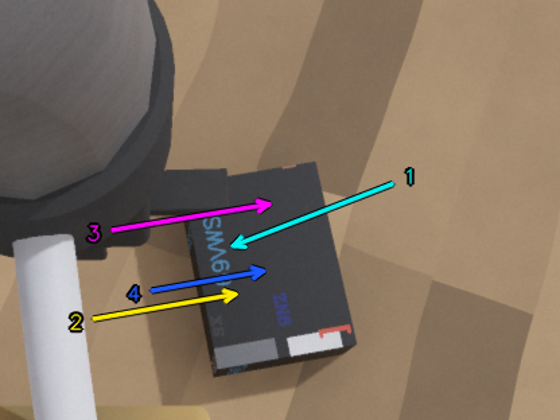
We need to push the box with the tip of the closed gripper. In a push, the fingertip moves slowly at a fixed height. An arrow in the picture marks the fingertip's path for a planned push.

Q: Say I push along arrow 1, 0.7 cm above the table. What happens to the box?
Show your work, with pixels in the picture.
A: The push goes from (392, 184) to (233, 245).
In the picture, it goes mostly left.
The center of mass is at (263, 270). Projected to the push's height, it's at (261, 274).
The push's line passes above the center of mass.
Pushing left, above the center of mass, turns it counterclockwise.
Answer: It slides, and turns counterclockwise by about 40° (seen from above).
